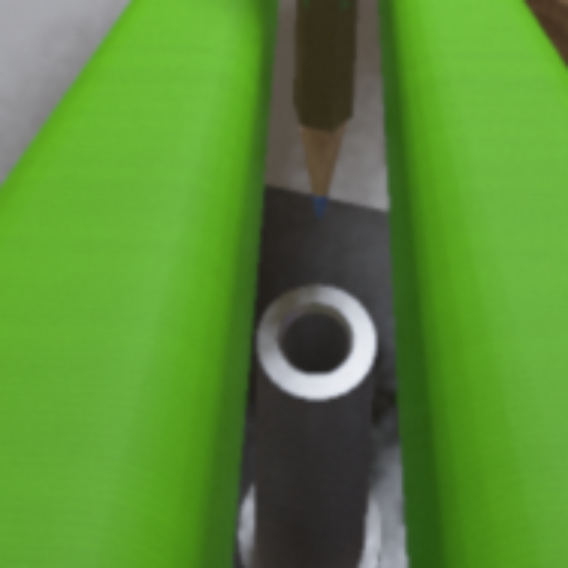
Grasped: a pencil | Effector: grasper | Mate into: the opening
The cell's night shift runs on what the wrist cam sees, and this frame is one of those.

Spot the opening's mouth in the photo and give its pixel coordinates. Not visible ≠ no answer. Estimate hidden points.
(316, 337)

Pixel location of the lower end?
(319, 215)

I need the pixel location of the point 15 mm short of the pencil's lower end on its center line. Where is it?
(323, 112)

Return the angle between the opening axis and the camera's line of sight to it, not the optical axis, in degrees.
43

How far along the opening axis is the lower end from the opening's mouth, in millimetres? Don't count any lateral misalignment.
21.2 mm

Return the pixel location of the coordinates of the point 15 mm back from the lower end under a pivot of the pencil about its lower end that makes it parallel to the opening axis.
(322, 108)

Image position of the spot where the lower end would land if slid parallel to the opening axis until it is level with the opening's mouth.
(315, 360)

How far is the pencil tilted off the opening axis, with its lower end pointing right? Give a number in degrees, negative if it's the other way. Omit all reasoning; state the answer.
0

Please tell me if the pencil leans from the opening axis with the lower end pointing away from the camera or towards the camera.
Away
